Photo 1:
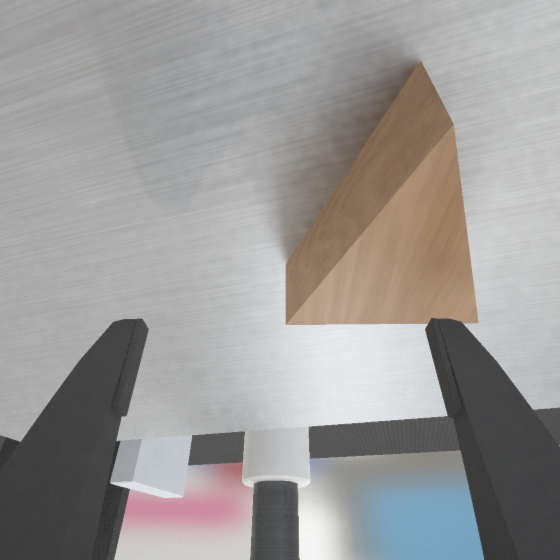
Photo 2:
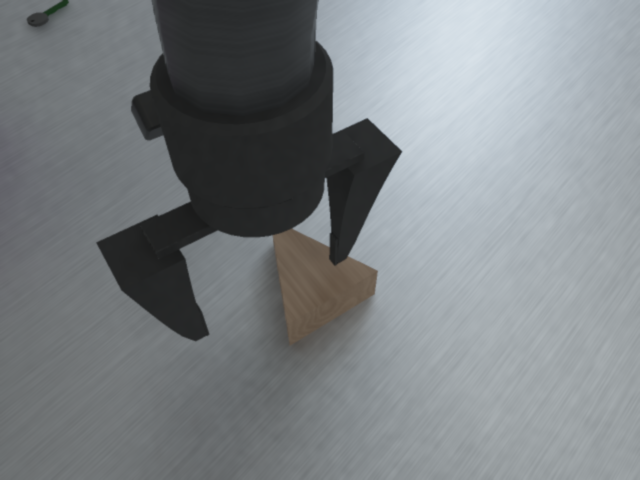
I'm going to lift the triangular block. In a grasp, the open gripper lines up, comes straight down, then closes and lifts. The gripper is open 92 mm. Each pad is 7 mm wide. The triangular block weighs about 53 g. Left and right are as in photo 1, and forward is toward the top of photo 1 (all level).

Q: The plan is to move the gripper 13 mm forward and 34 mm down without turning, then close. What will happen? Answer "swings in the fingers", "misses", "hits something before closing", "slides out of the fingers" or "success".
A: hits something before closing
